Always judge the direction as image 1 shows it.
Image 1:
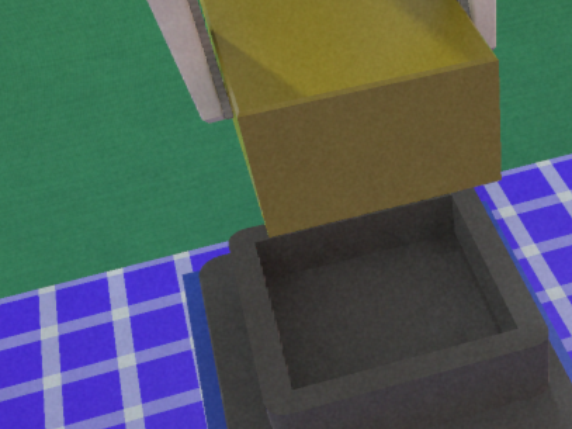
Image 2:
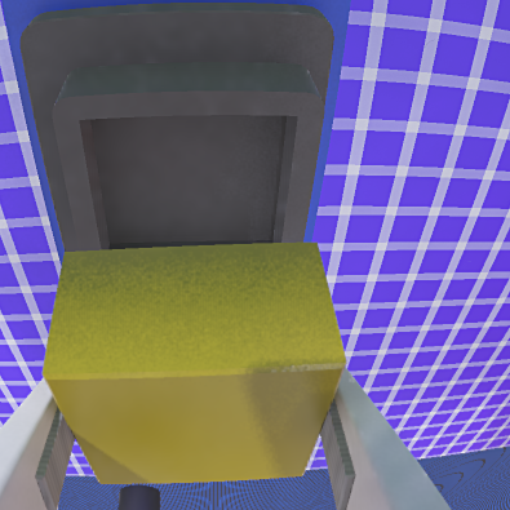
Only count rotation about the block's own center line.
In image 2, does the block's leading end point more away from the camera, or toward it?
Away
